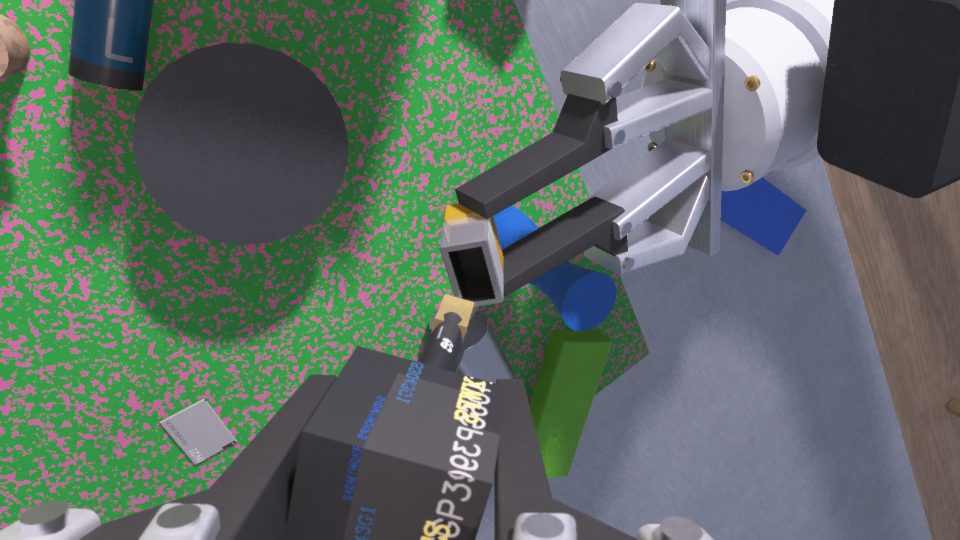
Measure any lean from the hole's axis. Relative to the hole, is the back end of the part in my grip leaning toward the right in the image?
No
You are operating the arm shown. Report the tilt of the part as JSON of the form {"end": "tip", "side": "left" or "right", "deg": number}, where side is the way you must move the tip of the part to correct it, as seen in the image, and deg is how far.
{"end": "tip", "side": "left", "deg": 6}
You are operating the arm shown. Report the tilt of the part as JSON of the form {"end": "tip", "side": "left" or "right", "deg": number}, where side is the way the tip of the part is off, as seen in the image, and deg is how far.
{"end": "tip", "side": "right", "deg": 6}
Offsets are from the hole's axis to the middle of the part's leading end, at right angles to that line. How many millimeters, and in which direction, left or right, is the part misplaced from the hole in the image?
4.2 mm, left
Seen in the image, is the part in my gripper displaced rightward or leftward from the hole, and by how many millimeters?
Leftward, 4.2 mm
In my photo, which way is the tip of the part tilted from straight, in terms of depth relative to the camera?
Away from the camera
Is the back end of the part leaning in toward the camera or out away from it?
toward
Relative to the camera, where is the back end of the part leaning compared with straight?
Toward the camera
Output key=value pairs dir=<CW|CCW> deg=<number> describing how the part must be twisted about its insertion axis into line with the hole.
dir=CCW deg=25
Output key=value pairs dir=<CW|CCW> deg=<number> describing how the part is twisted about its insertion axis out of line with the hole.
dir=CW deg=25
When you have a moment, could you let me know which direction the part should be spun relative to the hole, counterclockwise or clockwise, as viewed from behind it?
Counterclockwise
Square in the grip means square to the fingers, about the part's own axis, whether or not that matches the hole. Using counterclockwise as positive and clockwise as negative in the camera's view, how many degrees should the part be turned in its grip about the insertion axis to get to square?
+13°
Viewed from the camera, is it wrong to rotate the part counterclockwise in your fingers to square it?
No
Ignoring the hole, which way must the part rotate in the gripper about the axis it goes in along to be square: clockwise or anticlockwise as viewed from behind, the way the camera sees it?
anticlockwise
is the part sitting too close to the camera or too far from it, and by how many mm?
too close to the camera, 2.8 mm
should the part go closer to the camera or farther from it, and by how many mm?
farther from the camera, 2.8 mm
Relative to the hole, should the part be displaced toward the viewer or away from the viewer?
Away from the viewer
